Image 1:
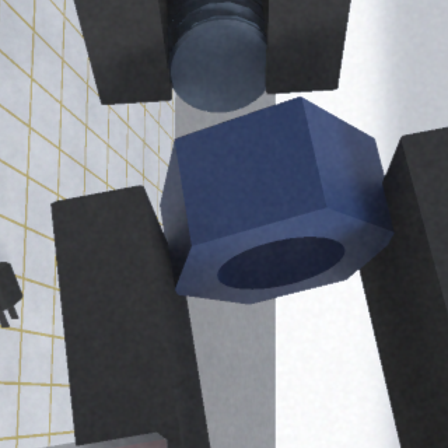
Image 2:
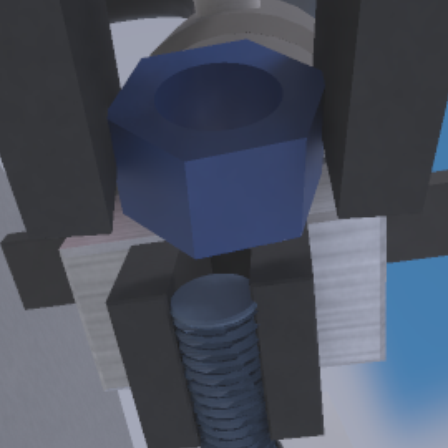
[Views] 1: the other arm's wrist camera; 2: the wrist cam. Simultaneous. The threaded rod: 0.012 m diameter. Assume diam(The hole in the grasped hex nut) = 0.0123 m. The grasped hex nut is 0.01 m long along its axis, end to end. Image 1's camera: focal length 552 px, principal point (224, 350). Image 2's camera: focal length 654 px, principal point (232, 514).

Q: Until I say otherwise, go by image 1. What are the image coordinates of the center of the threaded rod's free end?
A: (222, 72)

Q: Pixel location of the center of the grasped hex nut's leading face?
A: (261, 170)

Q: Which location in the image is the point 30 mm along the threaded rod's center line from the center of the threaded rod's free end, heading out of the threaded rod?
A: (247, 327)

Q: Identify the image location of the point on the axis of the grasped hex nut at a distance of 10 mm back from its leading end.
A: (280, 263)

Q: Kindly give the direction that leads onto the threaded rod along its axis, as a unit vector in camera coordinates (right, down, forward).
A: [-0.07, -0.92, 0.39]

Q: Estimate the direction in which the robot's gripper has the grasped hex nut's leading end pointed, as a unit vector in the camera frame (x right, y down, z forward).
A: [-0.16, -0.96, 0.22]

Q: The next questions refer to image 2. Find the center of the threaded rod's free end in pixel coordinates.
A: (214, 296)

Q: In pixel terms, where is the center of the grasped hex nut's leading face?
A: (224, 195)

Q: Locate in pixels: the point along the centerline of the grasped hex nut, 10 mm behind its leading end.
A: (218, 97)

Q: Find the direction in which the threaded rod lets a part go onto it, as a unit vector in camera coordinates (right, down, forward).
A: [0.12, 0.65, 0.75]

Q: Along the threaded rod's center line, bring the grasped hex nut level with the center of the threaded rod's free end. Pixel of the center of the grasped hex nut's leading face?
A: (237, 299)

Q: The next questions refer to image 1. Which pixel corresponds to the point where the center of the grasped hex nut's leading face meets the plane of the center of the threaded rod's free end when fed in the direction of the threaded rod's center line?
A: (249, 79)

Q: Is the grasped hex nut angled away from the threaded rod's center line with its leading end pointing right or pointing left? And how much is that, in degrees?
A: left, 4°

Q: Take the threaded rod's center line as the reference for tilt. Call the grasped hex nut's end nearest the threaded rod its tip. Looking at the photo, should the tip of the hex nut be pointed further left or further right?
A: It should be pointed further right.

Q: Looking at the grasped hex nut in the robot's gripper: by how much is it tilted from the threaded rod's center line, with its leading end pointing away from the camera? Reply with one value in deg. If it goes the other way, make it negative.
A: -10

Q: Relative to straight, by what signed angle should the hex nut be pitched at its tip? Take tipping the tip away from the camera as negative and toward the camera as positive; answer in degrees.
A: -10°

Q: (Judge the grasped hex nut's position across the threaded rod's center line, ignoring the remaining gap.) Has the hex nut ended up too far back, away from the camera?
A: Yes

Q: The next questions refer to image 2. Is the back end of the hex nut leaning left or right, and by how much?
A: Right, 4°

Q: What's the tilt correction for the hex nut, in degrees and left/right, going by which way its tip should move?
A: 4° right

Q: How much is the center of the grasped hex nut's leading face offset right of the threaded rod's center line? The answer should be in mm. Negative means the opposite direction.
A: 2.8

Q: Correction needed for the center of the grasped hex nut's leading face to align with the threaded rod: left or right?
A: left
